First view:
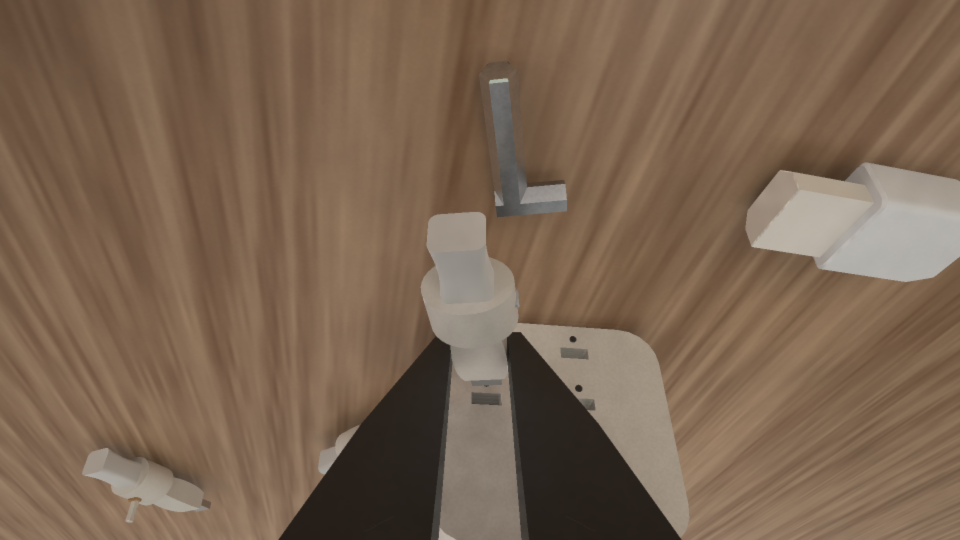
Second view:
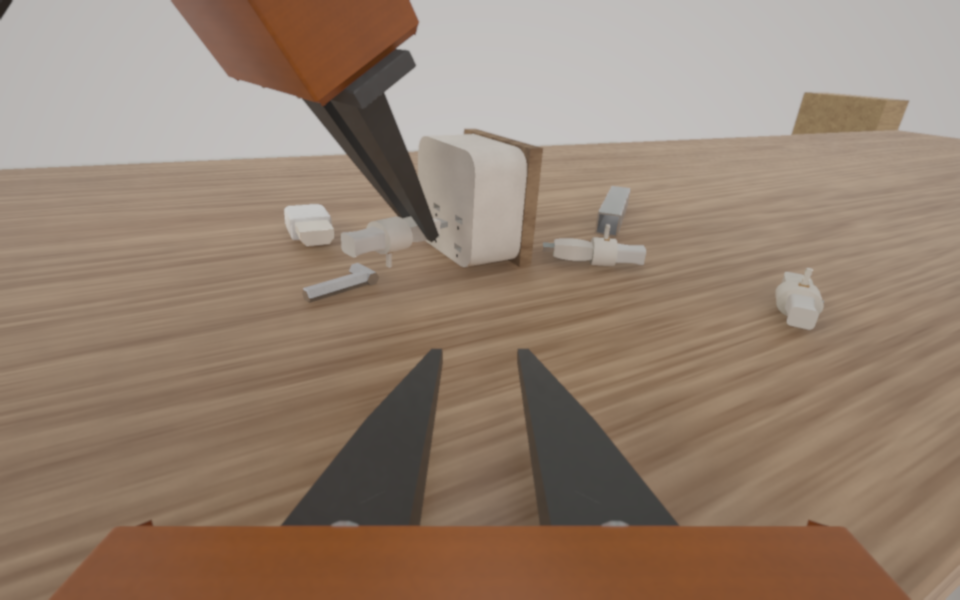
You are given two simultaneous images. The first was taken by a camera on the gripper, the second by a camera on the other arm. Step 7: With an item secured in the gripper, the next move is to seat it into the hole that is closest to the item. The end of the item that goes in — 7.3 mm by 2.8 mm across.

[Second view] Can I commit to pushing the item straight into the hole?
No. Swing the item's rear end 4.7 degrees toward the top of the picture and 13.8 degrees away from the viewer, pivoting on its tip. Shift the item 1 mm away from the viewer. Then push it straight in.
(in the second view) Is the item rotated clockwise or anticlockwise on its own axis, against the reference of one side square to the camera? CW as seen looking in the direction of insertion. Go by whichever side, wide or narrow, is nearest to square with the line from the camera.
Clockwise
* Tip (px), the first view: [487, 380]
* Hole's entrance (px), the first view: [486, 398]
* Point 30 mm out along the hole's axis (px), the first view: [507, 336]
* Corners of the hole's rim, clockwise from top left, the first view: [471, 392], [501, 393], [501, 405], [471, 403]
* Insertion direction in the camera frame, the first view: [-0.15, 0.62, 0.77]
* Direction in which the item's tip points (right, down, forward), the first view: [0.11, 0.61, 0.78]
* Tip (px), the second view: [443, 222]
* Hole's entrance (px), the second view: [458, 219]
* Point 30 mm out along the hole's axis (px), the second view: [405, 226]
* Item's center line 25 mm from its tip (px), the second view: [404, 231]
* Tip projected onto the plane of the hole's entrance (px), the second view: [459, 220]
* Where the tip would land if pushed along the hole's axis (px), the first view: [481, 398]
